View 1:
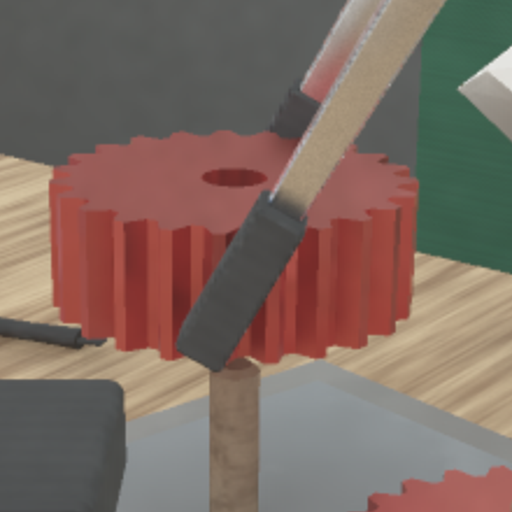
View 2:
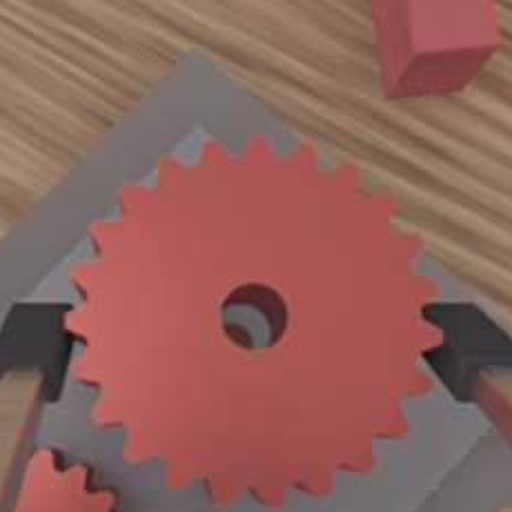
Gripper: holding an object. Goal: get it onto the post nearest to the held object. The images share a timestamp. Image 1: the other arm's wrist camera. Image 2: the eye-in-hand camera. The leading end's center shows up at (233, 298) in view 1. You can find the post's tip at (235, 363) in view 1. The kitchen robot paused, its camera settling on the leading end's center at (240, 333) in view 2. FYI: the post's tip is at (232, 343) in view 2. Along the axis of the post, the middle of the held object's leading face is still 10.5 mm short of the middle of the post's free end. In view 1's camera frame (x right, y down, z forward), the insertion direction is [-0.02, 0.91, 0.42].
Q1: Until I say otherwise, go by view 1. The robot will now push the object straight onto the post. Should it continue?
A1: Yes. It's lined up and straight, so slide it straight on.
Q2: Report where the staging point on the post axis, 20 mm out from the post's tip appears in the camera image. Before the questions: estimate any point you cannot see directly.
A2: (235, 241)
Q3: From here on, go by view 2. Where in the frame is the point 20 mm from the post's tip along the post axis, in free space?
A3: (243, 328)
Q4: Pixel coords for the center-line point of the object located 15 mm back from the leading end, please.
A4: (250, 320)
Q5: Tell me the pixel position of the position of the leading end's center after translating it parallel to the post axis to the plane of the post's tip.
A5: (234, 341)
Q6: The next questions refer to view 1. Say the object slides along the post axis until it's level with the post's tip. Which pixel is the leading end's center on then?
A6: (232, 362)
